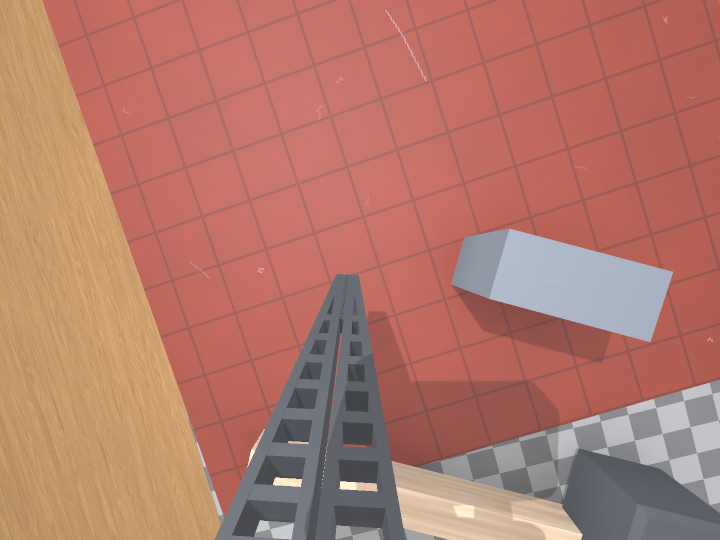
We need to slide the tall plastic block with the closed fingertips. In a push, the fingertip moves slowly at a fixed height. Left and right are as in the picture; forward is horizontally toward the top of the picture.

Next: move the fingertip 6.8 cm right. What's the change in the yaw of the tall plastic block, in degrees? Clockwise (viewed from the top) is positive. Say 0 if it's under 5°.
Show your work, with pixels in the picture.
The push goes from (347, 281) to (508, 282).
In the picture, it goes mostly right.
The center of mass is at (539, 279). Projected to the push's height, it's at (572, 284).
The push's line passes through the center of mass.
Pushing right, through the center of mass, slides it with almost no turn.
Answer: 0

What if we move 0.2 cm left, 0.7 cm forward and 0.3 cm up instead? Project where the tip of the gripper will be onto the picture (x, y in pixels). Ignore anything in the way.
(342, 266)

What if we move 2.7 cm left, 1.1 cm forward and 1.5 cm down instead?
(292, 256)

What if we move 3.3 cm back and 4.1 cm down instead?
(353, 333)
